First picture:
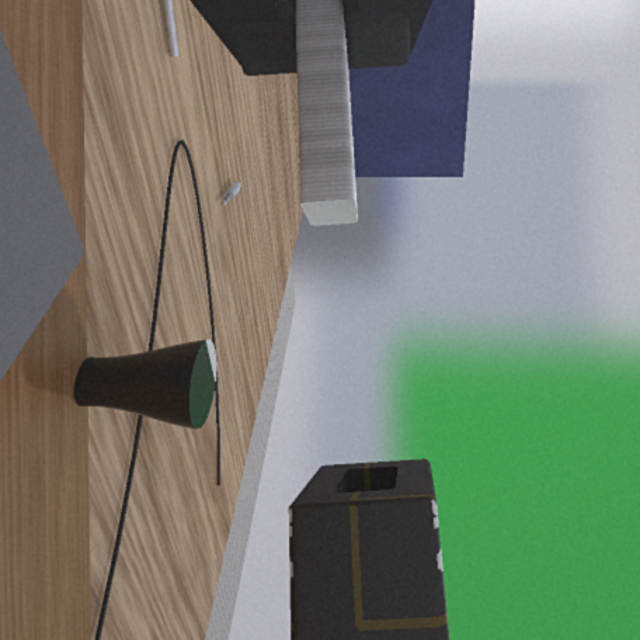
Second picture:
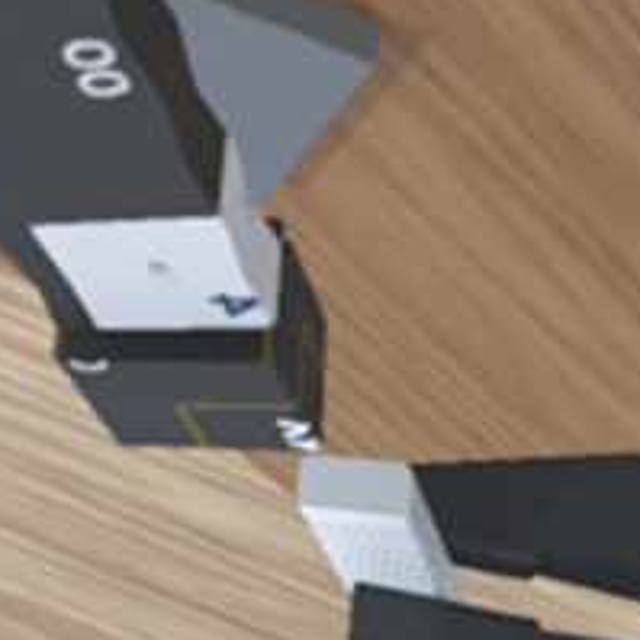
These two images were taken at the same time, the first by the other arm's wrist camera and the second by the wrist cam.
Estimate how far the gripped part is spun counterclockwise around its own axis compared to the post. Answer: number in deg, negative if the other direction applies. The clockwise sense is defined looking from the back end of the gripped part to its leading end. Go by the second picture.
3
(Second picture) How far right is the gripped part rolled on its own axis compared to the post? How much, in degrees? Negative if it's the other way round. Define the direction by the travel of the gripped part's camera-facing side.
3
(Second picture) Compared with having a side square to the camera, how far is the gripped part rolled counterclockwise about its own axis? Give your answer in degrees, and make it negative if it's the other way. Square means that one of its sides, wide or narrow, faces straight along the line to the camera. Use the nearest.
-33
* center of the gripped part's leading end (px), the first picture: (368, 478)
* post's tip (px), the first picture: (331, 213)
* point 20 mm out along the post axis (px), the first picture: (340, 408)
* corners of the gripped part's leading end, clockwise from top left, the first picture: (319, 465), (429, 457), (436, 496), (286, 505)
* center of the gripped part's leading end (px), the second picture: (221, 380)
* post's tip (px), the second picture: (352, 485)
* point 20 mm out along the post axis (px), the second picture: (309, 398)
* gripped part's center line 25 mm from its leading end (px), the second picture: (136, 237)
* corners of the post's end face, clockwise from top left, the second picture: (301, 453), (411, 463), (407, 518), (295, 505)
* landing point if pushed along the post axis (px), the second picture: (291, 499)
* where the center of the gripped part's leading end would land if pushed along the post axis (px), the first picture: (353, 223)
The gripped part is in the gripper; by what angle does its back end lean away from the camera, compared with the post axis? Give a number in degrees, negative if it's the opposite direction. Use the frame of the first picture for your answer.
0
